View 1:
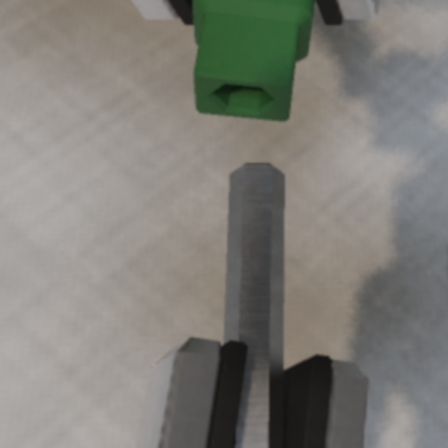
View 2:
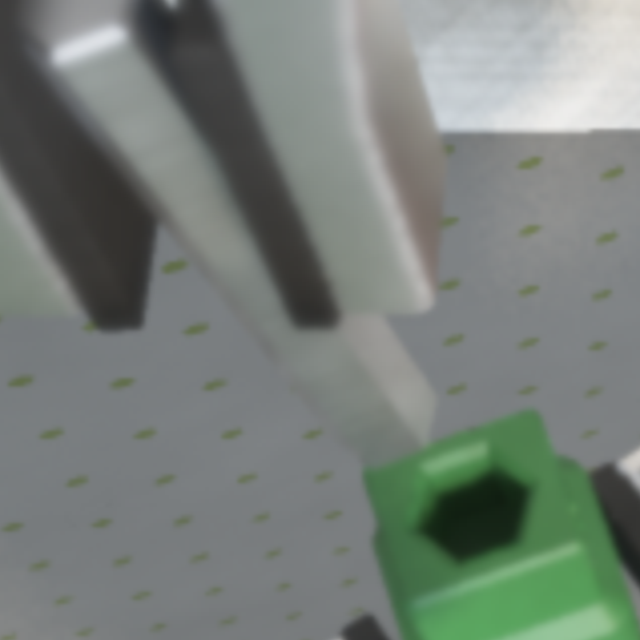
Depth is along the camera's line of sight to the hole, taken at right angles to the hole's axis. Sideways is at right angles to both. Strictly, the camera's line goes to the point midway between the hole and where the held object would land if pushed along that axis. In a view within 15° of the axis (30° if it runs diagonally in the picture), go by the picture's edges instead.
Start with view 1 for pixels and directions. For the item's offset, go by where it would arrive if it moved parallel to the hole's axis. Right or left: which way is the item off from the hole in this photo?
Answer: It's off to the right.
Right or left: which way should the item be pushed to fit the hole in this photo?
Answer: It should be pushed to the left.
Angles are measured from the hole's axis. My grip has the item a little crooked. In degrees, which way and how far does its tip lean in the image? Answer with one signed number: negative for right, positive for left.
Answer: 5.3°
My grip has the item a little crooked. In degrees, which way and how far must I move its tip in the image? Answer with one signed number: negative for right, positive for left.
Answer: -5.3°
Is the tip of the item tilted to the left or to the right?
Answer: The tip is tilted to the left.
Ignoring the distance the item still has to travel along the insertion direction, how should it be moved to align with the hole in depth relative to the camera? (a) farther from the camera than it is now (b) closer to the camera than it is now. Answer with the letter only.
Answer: b
